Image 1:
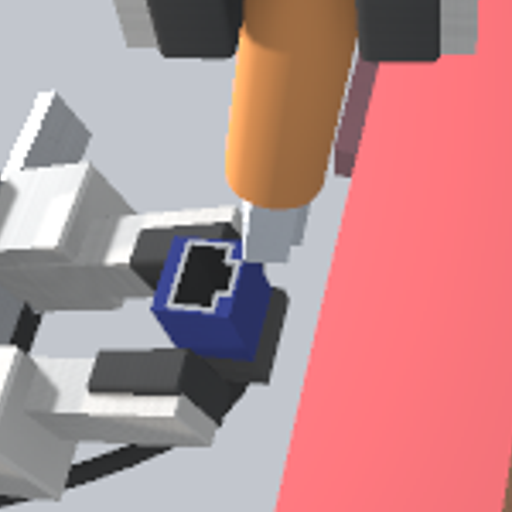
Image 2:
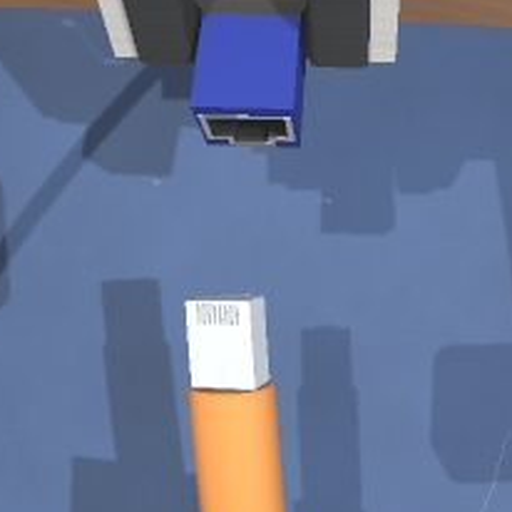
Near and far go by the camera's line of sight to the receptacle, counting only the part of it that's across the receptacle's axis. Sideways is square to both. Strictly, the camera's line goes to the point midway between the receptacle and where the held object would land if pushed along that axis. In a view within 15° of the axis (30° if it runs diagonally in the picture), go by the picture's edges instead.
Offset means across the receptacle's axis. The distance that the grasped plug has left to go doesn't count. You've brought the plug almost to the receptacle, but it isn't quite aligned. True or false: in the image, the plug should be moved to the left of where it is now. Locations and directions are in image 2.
False
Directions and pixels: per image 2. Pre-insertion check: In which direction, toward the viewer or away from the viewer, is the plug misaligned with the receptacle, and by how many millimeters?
Away from the viewer, 19.8 mm
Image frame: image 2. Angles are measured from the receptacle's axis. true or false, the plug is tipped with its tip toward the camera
true
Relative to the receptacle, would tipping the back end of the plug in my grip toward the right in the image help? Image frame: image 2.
No
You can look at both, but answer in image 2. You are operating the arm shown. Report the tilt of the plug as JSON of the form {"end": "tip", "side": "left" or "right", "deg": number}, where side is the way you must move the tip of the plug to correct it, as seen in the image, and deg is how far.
{"end": "tip", "side": "right", "deg": 8}
